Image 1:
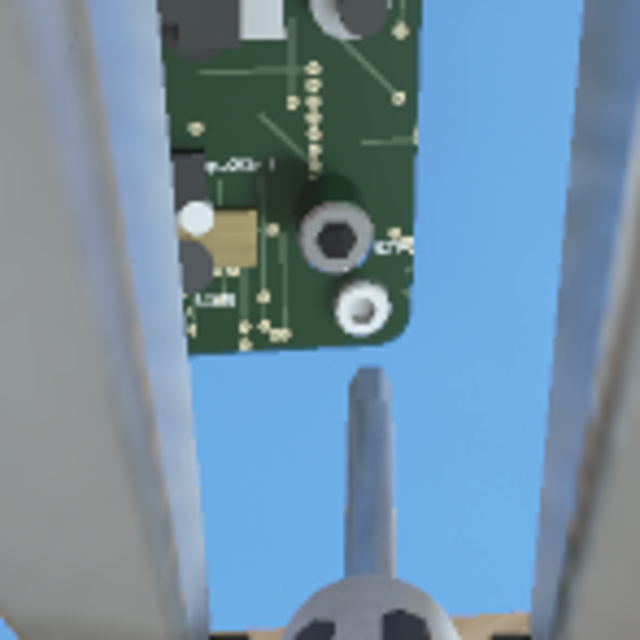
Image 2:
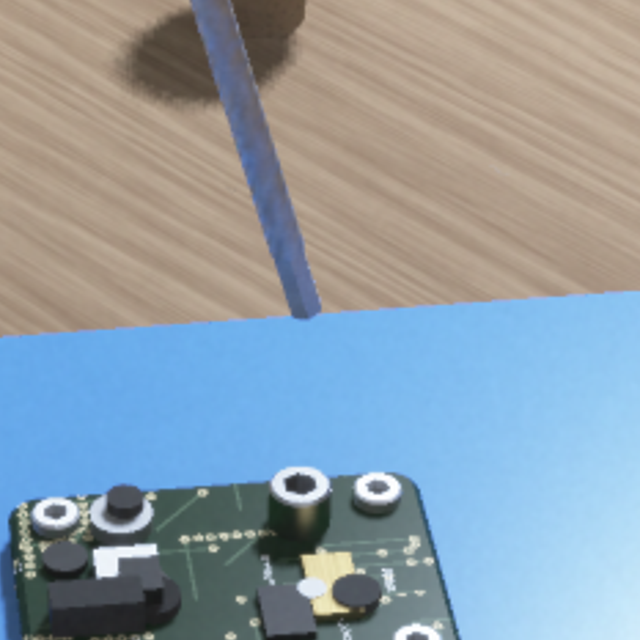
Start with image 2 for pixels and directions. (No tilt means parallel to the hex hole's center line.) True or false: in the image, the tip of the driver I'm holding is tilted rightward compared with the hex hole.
True

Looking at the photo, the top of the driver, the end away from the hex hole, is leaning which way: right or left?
left

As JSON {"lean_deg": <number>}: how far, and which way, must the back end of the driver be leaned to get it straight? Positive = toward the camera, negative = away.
{"lean_deg": -10}

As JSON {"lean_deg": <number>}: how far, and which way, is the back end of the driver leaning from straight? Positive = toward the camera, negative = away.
{"lean_deg": 10}

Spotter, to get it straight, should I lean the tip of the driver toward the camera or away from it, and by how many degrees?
Toward the camera, 10°
